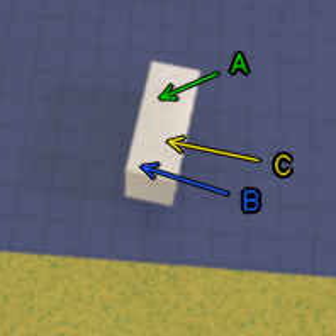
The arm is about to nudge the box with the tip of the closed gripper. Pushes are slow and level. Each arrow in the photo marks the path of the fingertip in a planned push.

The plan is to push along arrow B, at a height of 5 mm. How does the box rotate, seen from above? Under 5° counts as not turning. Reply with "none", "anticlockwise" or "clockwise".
clockwise

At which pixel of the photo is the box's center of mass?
(161, 134)

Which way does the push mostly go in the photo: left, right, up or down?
left

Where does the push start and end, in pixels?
From (227, 193) to (142, 166)
